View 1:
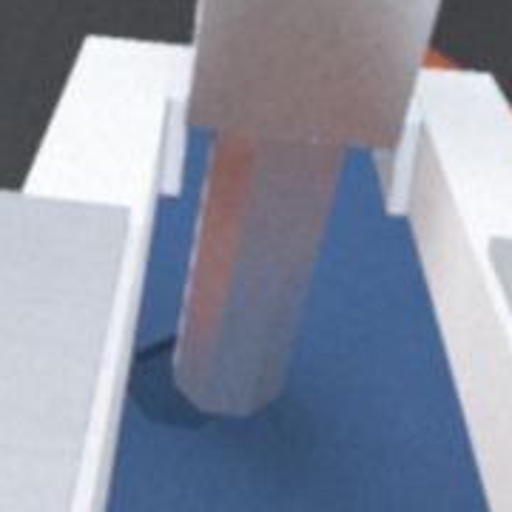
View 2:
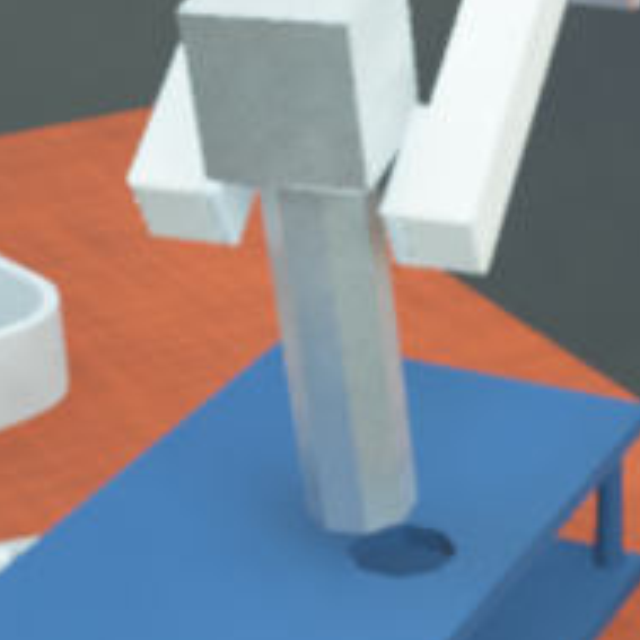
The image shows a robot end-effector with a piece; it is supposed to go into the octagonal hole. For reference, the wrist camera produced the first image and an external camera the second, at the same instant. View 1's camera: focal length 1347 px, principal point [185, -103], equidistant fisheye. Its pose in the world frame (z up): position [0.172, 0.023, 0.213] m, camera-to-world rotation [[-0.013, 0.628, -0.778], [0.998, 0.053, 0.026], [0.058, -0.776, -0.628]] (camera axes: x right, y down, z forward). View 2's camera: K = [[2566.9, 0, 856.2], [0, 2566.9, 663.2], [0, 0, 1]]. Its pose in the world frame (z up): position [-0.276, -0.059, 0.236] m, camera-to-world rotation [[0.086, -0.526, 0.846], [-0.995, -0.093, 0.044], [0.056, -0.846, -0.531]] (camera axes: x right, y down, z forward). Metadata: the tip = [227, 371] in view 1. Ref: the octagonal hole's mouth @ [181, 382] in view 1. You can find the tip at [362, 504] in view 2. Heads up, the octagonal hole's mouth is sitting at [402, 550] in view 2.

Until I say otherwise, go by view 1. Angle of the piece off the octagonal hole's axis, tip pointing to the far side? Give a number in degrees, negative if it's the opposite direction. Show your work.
If it were straight, the piece would be seen about 31° from end-on
It's seen about 37° from end-on
Its back end leans 37 - 31 = 6° to the far side, so its tip points to the near side
Answer: -6

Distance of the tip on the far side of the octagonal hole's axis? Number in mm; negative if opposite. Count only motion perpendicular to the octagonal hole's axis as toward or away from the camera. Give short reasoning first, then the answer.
View 1: tip at [227, 371], octagonal hole at [181, 382]
View 2: tip at [362, 504], octagonal hole at [402, 550]
Let g be the gap along the axis, d the offset away from view 1's camera, and s the offset to the right in view 1
s ≈ 6.5 mm
In view 1 it looks 2.3 mm out along the axis: 0.51 g + 0.86 d - 0.03 s = 2.3
In view 2 it looks 7.4 mm out along the axis: 0.87 g - 0.46 d + 0.18 s = 7.4
Solving: g = 6.6 mm, d = -1.0 mm
Answer: -1.0

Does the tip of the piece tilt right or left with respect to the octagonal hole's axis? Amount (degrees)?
2 degrees left
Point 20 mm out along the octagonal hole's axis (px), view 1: [189, 310]
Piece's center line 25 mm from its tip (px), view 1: [251, 263]
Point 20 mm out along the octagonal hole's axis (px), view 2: [397, 436]
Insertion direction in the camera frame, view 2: [-0.06, 0.85, 0.53]
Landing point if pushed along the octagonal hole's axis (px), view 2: [364, 541]
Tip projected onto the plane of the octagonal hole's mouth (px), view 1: [223, 393]

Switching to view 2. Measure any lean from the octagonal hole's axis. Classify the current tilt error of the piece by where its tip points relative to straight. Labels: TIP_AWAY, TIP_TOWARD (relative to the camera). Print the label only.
TIP_AWAY

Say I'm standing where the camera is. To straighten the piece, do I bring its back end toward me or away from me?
Away
